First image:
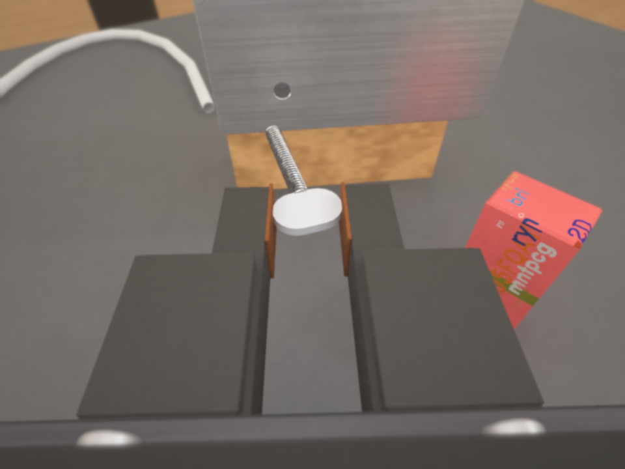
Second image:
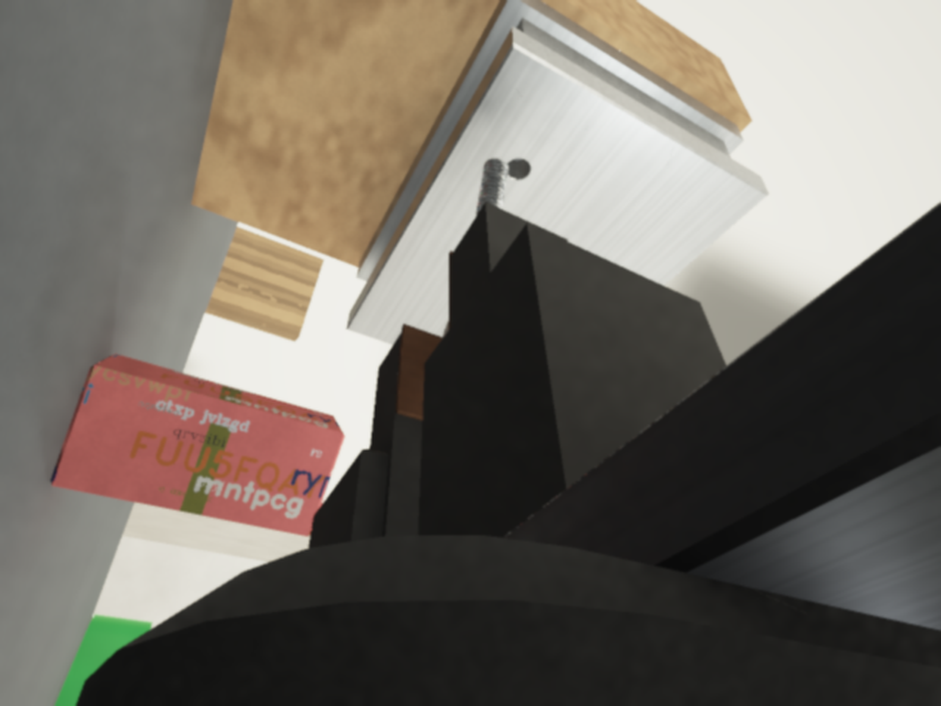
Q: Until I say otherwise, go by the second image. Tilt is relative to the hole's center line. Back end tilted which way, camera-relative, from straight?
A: Away from the camera.
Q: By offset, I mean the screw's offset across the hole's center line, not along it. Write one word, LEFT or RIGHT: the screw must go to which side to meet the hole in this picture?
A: RIGHT
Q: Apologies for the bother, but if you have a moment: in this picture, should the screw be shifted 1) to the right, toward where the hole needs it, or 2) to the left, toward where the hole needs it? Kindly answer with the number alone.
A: 1
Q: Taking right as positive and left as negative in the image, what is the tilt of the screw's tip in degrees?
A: 7°
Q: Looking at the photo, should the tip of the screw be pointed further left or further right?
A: It should be pointed further left.
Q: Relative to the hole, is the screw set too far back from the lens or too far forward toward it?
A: Too far forward toward the lens, 6 mm.
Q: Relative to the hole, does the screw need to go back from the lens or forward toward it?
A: Back from the lens, 6 mm.
